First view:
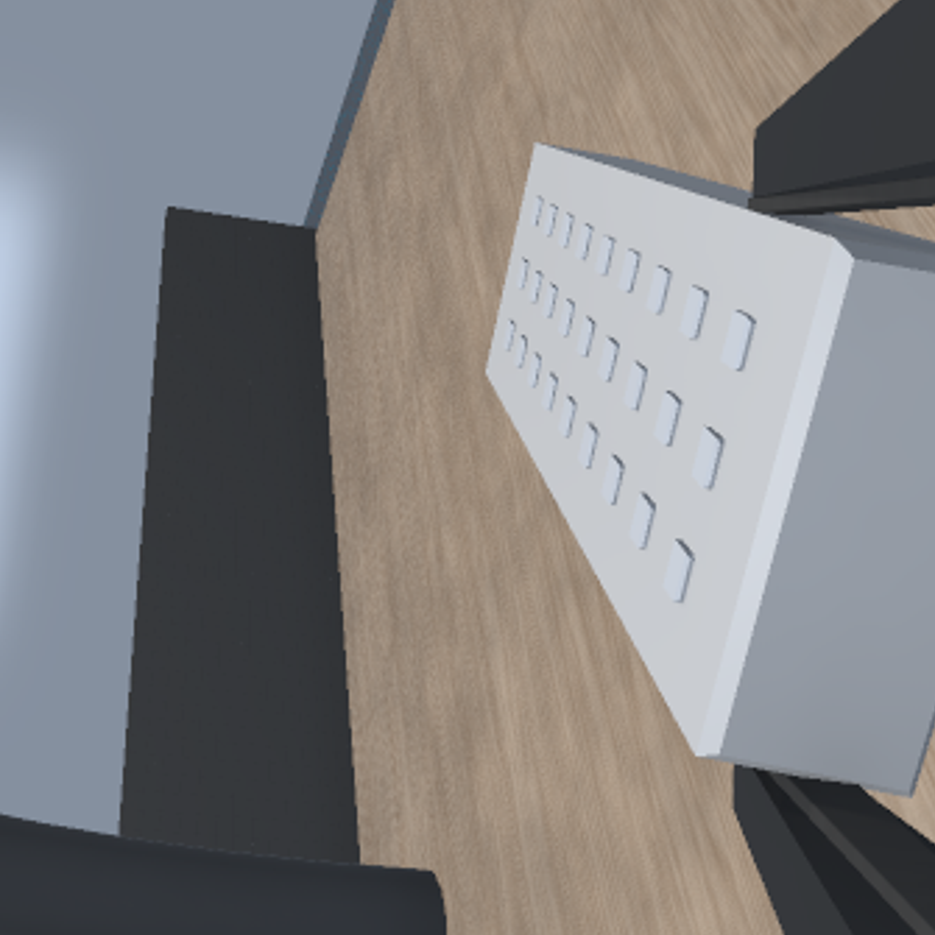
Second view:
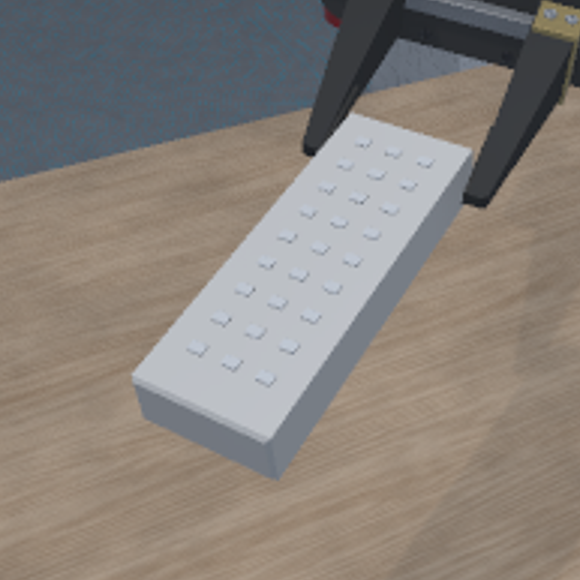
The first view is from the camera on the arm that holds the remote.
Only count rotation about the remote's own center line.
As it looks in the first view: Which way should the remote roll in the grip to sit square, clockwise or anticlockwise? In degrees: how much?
9° anticlockwise
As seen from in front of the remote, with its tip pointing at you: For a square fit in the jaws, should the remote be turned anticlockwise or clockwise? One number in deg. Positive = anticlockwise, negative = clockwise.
-9
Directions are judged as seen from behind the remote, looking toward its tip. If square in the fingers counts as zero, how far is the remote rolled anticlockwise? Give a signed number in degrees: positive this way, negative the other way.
-9
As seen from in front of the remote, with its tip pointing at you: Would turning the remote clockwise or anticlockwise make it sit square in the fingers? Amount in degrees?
9° clockwise
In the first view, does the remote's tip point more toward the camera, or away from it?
Away
